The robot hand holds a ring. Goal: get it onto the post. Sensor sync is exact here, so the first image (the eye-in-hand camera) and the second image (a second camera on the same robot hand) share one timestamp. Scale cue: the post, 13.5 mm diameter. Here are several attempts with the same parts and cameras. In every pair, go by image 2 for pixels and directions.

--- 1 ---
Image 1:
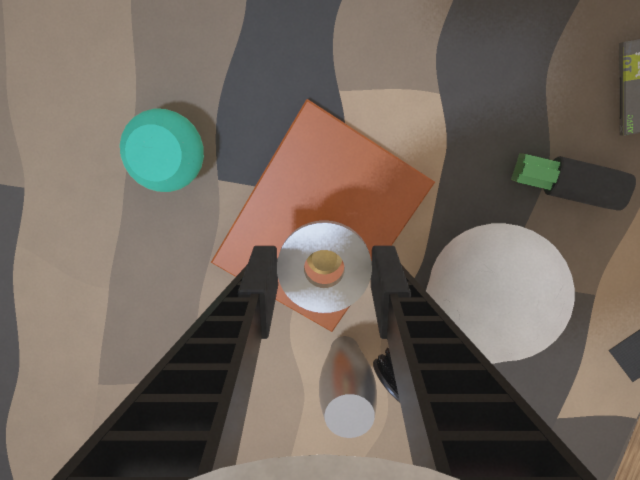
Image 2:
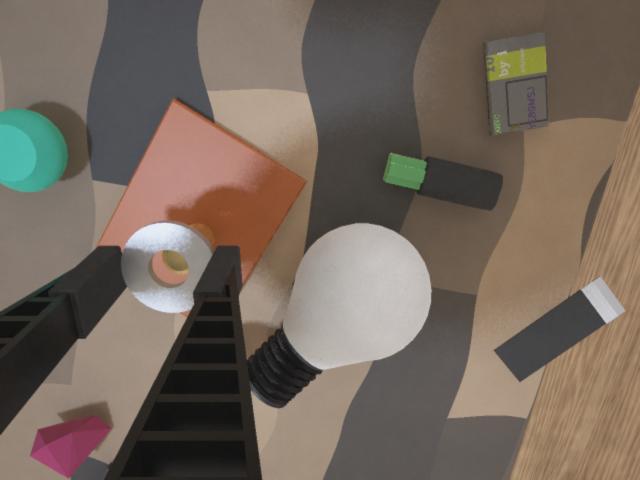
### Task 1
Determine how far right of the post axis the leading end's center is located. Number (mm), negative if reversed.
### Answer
0
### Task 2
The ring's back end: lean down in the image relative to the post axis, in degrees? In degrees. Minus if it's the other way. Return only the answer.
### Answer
1.4
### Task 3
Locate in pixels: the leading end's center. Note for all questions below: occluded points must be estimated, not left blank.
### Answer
x=172, y=265
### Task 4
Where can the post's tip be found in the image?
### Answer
x=178, y=258

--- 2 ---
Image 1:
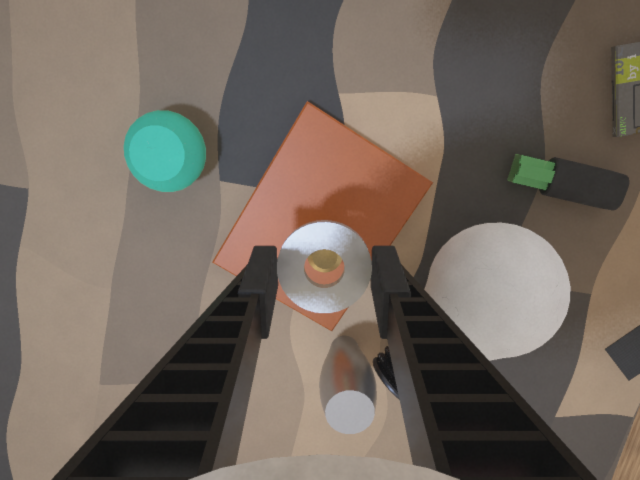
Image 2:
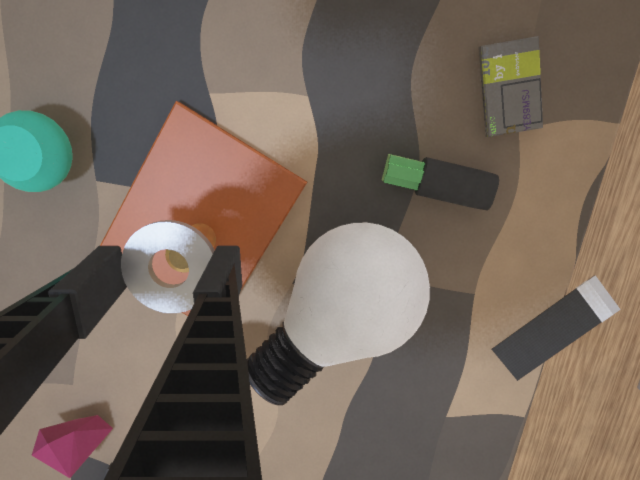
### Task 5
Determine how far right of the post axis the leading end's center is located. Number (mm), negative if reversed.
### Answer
0
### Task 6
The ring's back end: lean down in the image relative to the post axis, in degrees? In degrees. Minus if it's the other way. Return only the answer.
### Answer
0.0
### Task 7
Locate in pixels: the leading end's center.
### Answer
x=172, y=265
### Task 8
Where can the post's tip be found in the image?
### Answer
x=181, y=257

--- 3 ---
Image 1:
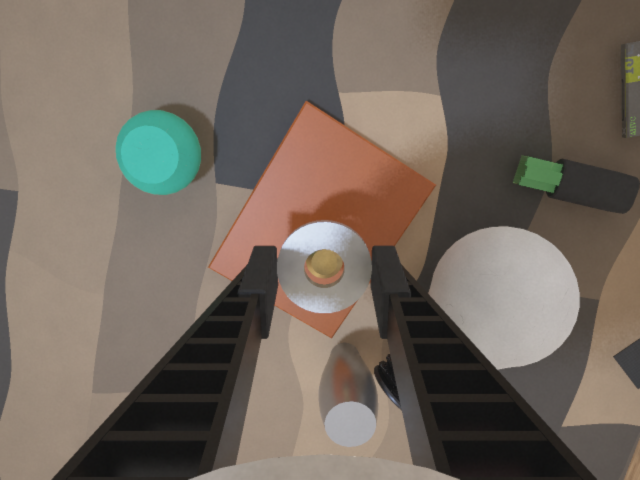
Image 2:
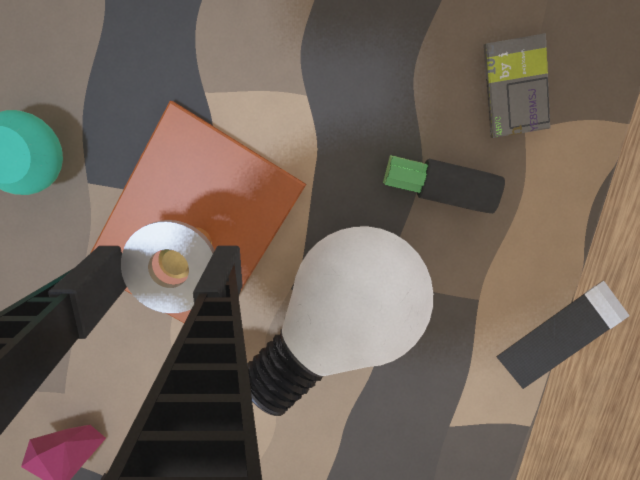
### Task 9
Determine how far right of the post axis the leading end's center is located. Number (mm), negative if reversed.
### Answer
0
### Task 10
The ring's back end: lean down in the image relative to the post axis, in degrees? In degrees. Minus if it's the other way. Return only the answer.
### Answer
0.0
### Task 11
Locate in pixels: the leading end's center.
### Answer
x=172, y=265
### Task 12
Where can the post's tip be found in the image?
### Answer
x=175, y=262

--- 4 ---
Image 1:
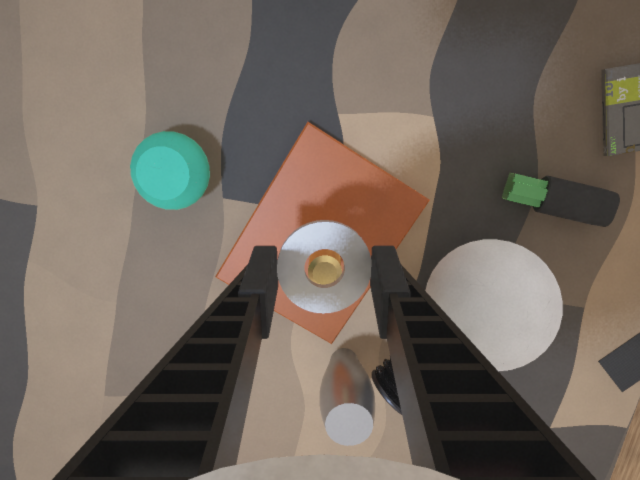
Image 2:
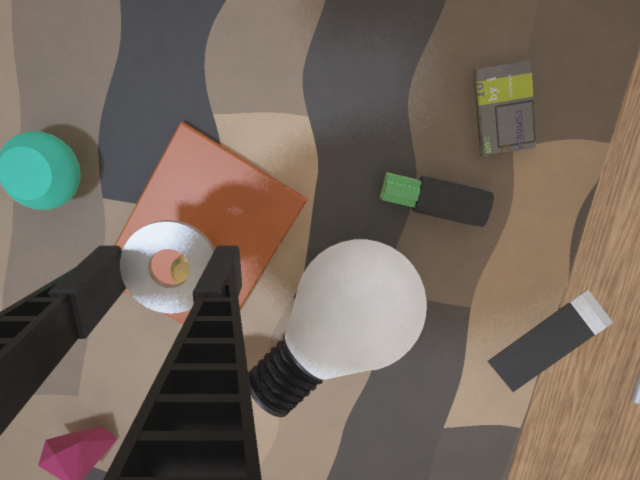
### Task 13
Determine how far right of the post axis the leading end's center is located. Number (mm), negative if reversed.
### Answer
0
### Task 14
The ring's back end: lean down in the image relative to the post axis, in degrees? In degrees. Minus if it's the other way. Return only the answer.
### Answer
0.1
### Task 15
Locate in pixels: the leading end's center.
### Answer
x=171, y=265
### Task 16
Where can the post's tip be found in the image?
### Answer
x=185, y=273

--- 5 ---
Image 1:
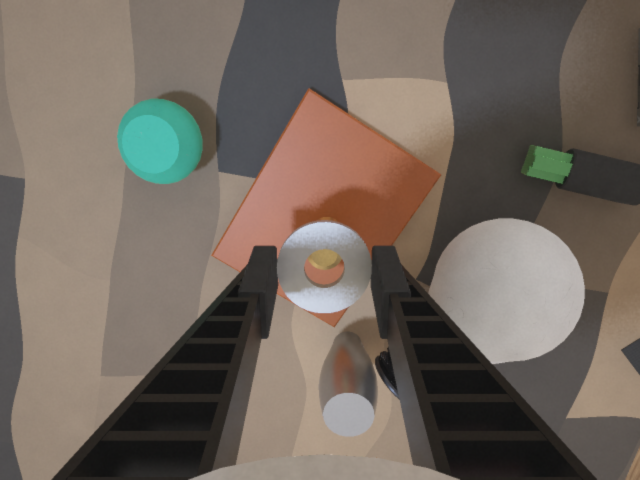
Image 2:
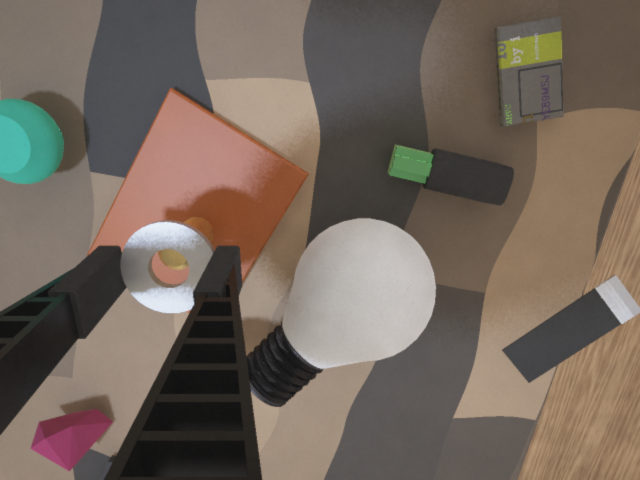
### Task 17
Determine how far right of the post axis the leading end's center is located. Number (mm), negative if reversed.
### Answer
0
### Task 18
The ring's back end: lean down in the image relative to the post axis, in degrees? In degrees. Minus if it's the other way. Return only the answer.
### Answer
-2.4
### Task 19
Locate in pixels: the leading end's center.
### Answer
x=171, y=265
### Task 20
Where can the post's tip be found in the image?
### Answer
x=174, y=254
